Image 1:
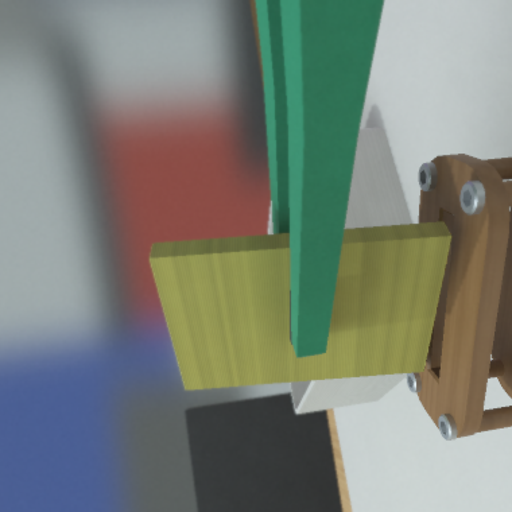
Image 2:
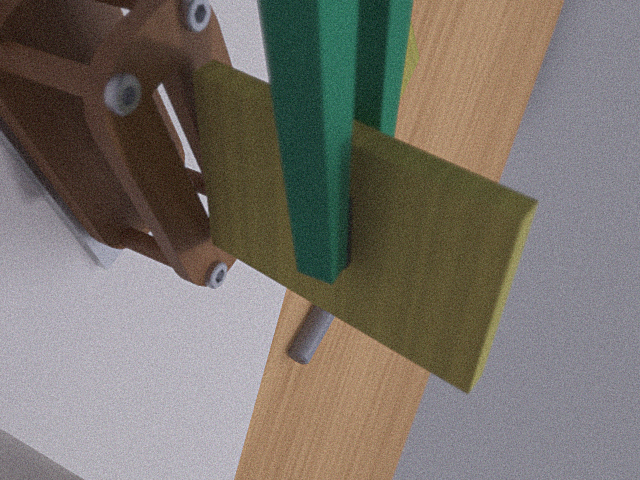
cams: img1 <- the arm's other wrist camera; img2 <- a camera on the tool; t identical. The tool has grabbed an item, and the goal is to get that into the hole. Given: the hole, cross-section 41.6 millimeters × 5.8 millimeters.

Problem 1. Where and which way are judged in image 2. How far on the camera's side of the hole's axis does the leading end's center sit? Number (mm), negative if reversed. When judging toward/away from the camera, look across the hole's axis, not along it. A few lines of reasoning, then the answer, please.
Image 2: leading end at (212, 160), hole at (199, 162)
Image 1: leading end at (433, 304), hole at (439, 300)
Let g be the gap along the axis, d the offset away from image 2's camera, and s the offset downward in image 2
s ≈ -1.4 mm
In image 2 it looks 2.2 mm out along the axis: 0.84 g + 0.54 d = 2.2
In image 1 it looks 0.6 mm across the axis (down is positive): 1.0 d + 0.06 s = 0.6
Solving: g = 2.2 mm, d = 0.7 mm
Answer: -0.7

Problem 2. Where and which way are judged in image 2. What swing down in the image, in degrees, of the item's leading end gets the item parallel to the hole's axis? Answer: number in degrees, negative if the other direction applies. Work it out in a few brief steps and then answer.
Leading end at (212, 160)
50 mm back along its center line: (437, 277)
If it were straight, that would be at (455, 246)
The difference has a component of 34.5 px down in the image
At about 6.05 px/mm, that's 34.5 / 6.05 = 5.7 mm
Its rear end leans asin(5.7 / 50) = 7° that way, so its leading end points up in the image
Answer: 7

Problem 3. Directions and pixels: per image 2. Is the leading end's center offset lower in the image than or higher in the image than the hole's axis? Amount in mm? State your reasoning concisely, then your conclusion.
Leading end at (212, 160), hole at (199, 162)
Gap along the axis ≈ 2.1 mm
Pushed straight in, it lands at (203, 156)
Its miss has a component of 7.0 px up in the image
Scale that way ≈ 5.15 px/mm
Offset = 7.0 / 5.15 = 1.4 mm
Answer: Higher, 1.4 mm

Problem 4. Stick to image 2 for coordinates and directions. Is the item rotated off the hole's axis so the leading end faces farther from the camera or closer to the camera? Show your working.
If it were straight, the item would be seen about 58° from end-on
It's seen about 55° from end-on
Its rear end leans 58 - 55 = 3° closer to the camera, so its leading end points farther from the camera
Answer: Farther

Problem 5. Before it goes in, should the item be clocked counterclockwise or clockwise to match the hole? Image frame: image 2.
counterclockwise

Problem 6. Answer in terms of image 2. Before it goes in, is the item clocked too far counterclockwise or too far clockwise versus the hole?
clockwise
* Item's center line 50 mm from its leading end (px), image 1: (218, 320)
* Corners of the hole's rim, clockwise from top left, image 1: (440, 210), (453, 217), (437, 380), (428, 368)
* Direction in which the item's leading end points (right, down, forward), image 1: [1.00, -0.08, 0.01]
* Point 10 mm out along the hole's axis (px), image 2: (241, 178)
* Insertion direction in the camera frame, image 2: [-0.87, -0.33, 0.36]
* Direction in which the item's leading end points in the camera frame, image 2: [-0.80, -0.43, 0.41]
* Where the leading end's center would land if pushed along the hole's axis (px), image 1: (442, 302)
